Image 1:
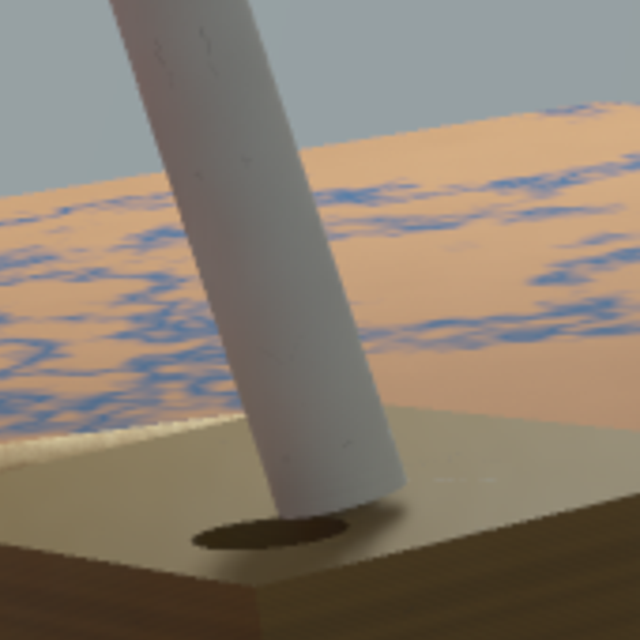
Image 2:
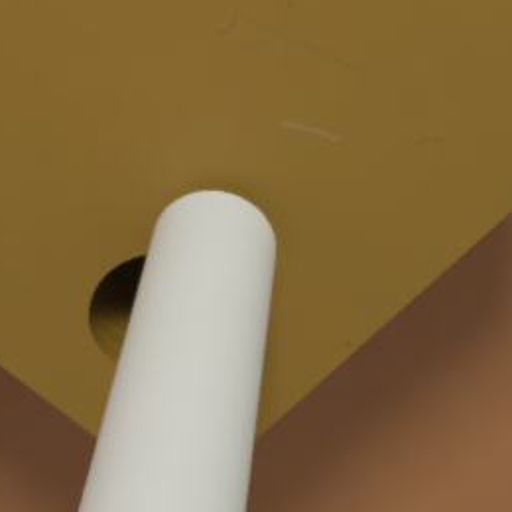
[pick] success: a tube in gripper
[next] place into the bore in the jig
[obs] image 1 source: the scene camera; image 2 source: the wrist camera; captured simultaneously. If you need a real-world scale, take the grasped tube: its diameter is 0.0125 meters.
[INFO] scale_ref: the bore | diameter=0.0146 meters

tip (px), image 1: (342, 498)
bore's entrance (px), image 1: (269, 533)
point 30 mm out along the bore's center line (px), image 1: (222, 217)
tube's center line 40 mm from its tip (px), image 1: (210, 96)
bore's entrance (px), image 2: (158, 315)
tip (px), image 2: (214, 245)
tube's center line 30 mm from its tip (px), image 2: (179, 427)
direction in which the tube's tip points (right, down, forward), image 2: [0.17, -0.37, 0.92]
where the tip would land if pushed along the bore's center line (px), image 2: (213, 240)
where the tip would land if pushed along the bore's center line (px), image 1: (344, 510)
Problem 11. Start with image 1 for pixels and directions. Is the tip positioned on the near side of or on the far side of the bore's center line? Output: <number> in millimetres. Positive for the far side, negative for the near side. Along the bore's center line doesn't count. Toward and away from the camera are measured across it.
+7.5
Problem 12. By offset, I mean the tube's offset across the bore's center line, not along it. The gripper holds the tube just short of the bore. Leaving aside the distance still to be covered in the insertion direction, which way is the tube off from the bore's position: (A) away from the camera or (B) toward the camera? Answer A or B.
A
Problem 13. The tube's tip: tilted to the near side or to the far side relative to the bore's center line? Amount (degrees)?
near side, 1°
